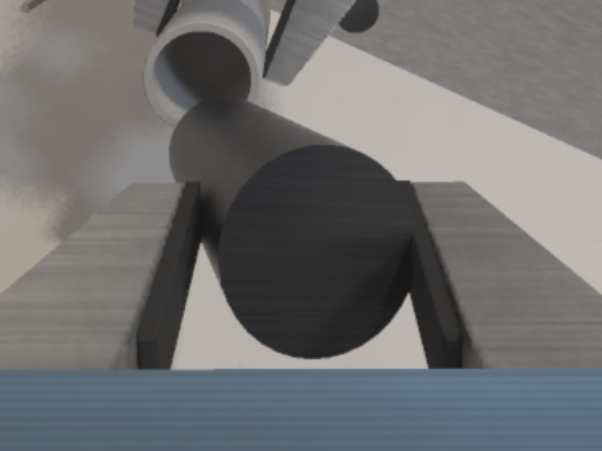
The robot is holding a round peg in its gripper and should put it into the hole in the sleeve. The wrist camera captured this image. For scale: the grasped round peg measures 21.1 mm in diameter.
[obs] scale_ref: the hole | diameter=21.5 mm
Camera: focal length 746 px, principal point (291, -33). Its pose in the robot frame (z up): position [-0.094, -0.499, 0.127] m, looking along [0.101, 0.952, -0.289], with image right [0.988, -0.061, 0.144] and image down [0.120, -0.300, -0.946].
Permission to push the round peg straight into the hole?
No. Swing the round peg's rear end 9° left and 18° away from the camera, pivoting on its tip. Move the round peg 8.7 mm left and 5.9 mm towards the camera. Then guide it straight in.

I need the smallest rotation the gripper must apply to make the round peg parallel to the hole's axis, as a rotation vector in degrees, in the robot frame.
[17, -3, -11]

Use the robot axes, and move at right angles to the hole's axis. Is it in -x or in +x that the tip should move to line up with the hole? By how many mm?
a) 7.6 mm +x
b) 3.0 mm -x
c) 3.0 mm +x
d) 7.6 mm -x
d

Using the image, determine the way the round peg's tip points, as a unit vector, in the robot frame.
[-0.12, 0.91, -0.40]

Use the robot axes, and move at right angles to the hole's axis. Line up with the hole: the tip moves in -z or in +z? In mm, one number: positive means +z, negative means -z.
7.1
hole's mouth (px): (201, 79)
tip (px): (224, 151)
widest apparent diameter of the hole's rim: 100 px
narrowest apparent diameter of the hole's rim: 95 px
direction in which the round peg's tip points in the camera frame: [-0.23, 0.09, 0.97]
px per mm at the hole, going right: 4.7
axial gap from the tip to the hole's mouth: 18.9 mm
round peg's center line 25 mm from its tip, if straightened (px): (209, 216)
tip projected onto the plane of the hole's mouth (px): (232, 115)
